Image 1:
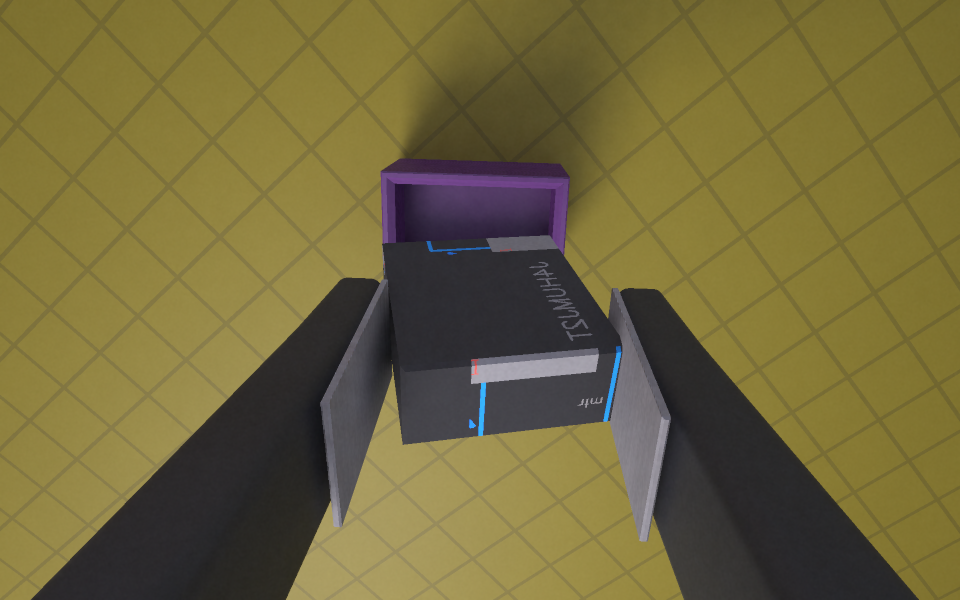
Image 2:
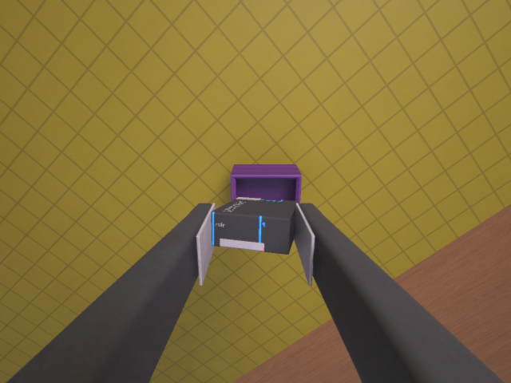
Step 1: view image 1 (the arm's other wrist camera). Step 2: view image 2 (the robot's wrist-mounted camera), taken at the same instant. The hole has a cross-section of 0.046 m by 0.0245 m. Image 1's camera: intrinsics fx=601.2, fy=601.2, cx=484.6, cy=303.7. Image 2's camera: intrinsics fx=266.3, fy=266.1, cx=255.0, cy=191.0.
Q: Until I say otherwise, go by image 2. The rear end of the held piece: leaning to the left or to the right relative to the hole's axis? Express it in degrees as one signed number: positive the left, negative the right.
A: 13
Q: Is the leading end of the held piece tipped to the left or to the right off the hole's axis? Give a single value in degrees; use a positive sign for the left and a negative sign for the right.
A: -13
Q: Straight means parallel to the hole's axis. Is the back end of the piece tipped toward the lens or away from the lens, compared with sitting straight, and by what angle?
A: Toward the lens, 13°
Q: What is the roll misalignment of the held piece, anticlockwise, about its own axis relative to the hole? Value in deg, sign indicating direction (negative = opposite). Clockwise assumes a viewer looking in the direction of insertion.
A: 0
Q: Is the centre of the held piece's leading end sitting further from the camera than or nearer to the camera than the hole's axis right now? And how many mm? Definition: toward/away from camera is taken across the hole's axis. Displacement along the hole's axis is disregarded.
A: nearer, 2.0 mm
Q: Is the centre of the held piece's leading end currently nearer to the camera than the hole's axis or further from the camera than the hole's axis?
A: nearer
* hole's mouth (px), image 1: (473, 230)
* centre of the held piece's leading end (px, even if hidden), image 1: (466, 270)
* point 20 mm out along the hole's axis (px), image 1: (469, 247)
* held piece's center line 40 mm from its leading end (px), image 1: (506, 375)
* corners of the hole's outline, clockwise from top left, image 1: (393, 184), (556, 190), (550, 273), (395, 267)
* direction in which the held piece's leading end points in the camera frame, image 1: [-0.21, -0.52, 0.83]
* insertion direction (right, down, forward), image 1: [0.03, -0.34, 0.94]
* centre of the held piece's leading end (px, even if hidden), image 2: (267, 212)
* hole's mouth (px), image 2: (266, 195)
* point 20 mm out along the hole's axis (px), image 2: (267, 205)
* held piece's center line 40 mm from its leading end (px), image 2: (251, 229)
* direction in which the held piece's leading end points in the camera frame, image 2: [0.24, -0.14, 0.96]
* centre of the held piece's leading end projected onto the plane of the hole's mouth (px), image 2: (265, 192)
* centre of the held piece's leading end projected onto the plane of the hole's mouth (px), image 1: (474, 236)
